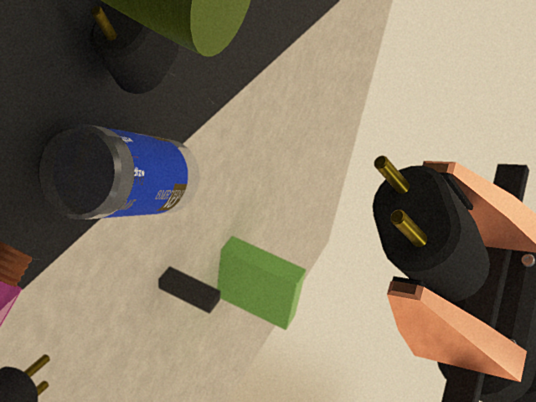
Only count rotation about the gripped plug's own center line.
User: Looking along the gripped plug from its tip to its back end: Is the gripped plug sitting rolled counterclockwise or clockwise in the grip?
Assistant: counterclockwise
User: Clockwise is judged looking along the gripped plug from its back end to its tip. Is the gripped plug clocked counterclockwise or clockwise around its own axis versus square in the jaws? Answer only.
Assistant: clockwise
